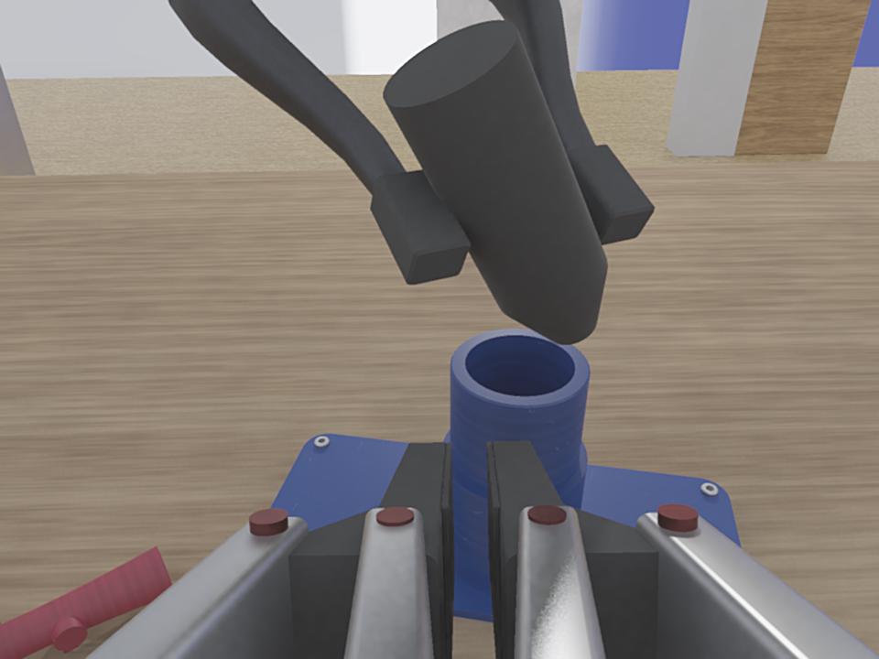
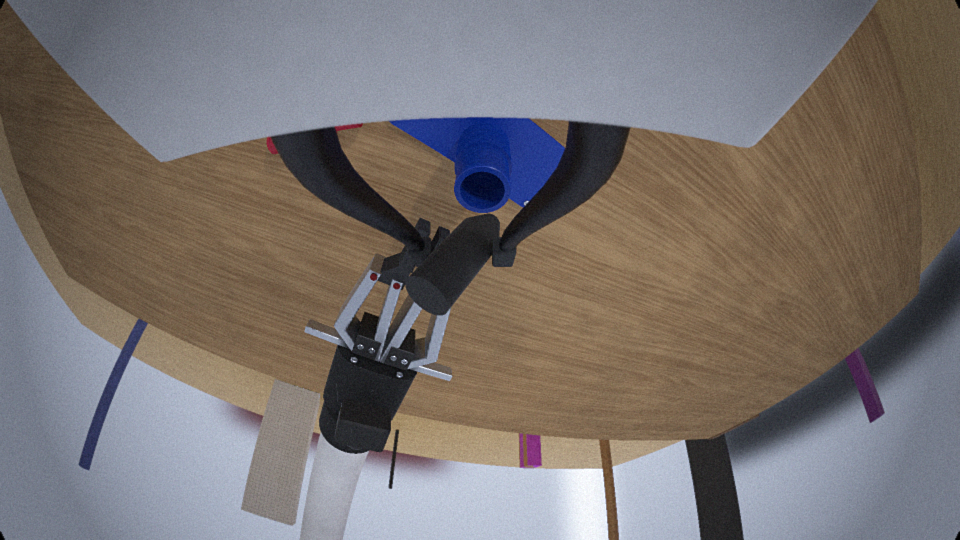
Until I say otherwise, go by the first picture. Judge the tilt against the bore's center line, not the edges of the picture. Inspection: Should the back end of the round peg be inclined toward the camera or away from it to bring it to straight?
The back end should be inclined 16° away from the camera.
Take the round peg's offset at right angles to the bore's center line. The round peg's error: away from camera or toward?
Toward the camera.
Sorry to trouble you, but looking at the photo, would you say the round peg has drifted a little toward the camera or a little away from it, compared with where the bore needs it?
toward
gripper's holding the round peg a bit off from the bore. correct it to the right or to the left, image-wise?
to the left
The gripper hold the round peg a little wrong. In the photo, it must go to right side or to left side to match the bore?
Left side
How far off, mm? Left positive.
-10.2 mm
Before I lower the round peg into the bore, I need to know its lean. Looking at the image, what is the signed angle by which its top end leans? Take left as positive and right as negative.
23°
